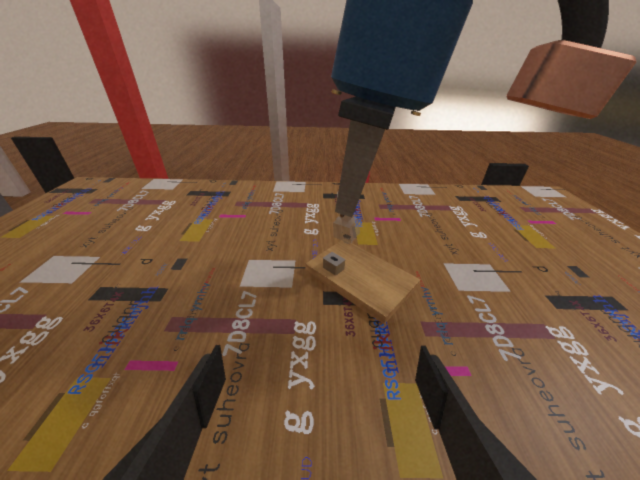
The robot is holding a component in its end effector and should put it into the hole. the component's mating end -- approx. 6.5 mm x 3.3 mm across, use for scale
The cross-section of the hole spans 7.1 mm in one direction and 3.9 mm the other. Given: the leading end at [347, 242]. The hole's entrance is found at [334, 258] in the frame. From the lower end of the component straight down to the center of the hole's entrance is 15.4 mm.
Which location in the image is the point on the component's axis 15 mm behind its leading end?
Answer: [346, 227]

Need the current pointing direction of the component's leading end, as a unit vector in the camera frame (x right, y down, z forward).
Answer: [0.14, 0.71, 0.69]

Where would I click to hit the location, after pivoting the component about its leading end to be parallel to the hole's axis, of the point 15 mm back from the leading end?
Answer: [349, 226]

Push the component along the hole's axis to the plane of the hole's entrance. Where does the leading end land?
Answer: [346, 257]

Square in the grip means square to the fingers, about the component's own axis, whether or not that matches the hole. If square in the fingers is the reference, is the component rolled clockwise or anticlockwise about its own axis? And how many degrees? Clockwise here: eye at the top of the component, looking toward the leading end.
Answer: Hard to tell from this view: probably between 28.0° clockwise and 18.0° anticlockwise. I'd look again from closer, or from another side.

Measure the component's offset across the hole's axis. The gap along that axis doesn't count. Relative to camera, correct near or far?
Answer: Near

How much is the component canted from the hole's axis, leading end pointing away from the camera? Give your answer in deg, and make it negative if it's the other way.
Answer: +9.3

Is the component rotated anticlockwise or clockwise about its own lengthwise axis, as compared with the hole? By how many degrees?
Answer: Can't tell exactly from this view: somewhere between 1.0° anticlockwise and 47.0° anticlockwise. I'd look again from closer, or from another side.

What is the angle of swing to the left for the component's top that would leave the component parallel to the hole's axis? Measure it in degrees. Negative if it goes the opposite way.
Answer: -8.1

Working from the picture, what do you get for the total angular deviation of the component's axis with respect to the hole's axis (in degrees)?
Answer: 12.3
